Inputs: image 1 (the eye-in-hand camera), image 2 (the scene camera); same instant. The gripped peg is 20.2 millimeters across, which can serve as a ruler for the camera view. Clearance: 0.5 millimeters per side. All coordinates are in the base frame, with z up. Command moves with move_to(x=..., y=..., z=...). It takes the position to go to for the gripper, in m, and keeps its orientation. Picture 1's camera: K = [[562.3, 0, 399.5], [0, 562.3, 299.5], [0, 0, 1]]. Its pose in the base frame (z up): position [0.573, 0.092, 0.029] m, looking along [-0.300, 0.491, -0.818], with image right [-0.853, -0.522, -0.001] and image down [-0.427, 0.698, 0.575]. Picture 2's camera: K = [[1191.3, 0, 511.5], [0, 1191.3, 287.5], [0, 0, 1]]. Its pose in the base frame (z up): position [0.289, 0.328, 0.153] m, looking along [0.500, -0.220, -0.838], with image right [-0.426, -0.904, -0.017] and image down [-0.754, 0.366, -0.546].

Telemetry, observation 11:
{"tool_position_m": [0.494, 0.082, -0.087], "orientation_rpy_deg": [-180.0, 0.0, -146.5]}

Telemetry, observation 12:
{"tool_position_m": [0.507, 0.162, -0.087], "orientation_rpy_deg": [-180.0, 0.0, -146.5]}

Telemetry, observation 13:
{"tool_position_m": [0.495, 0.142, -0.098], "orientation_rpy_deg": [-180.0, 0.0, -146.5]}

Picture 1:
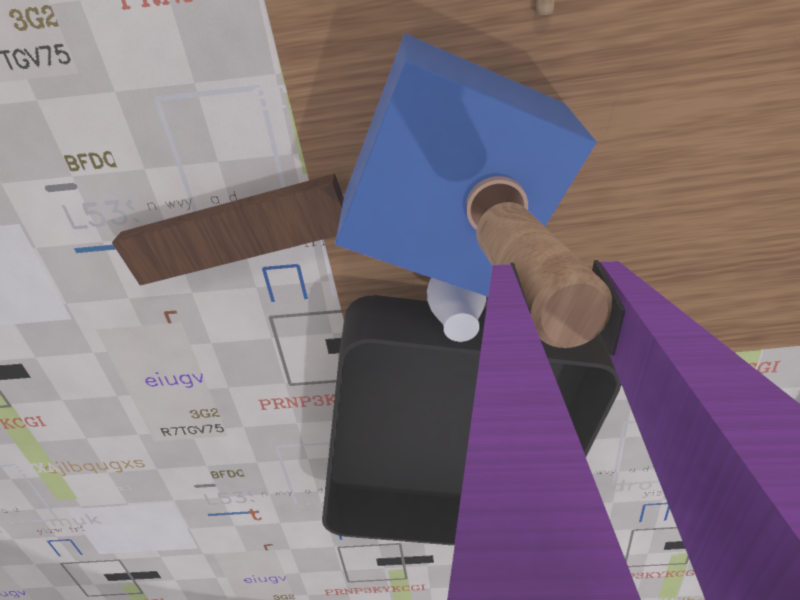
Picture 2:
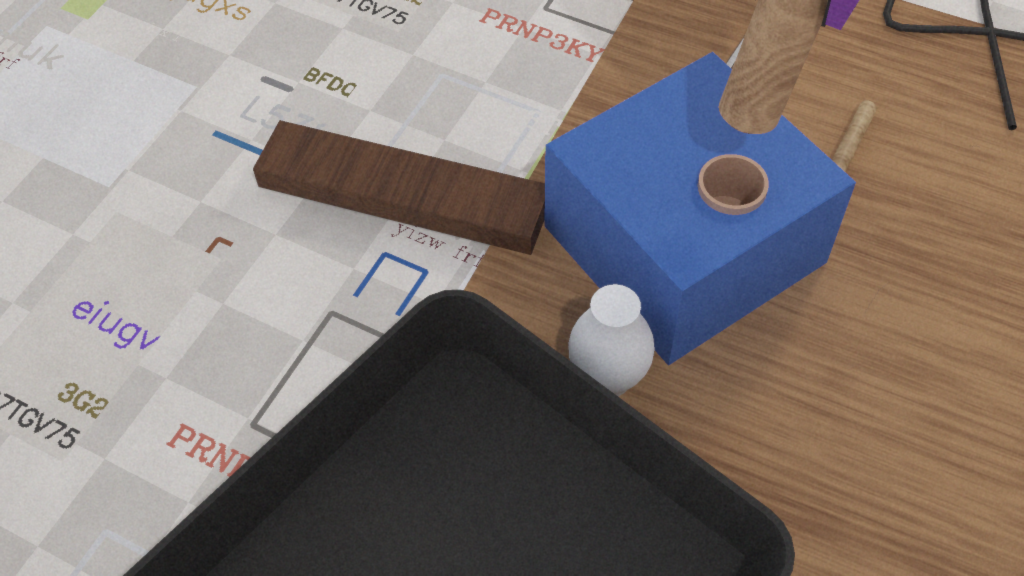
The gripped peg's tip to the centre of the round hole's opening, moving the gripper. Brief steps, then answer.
Now at [0.495, 0.142, -0.098]
Move by [-0.004, 0.003, -0.027]
x: 0.495 - 0.004 = 0.491
y: 0.142 + 0.003 = 0.145
z: -0.098 - 0.027 = -0.125
So: move_to(x=0.491, y=0.145, z=-0.125)

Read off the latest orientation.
[-180.0, 0.0, -146.5]
